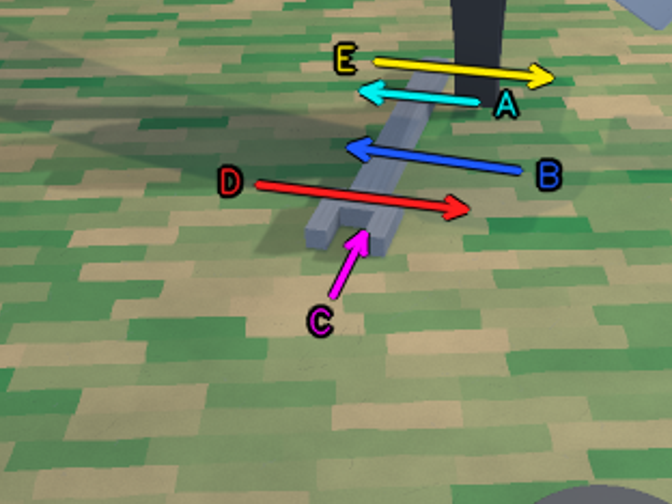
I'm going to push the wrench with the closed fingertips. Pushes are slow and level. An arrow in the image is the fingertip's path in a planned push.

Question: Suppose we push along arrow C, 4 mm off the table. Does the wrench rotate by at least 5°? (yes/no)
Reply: no
